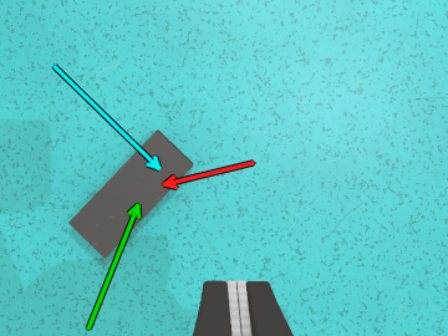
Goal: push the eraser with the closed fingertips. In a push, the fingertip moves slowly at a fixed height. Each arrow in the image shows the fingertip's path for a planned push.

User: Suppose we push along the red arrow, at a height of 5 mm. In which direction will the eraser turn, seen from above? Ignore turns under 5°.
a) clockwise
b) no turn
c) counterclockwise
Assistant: c
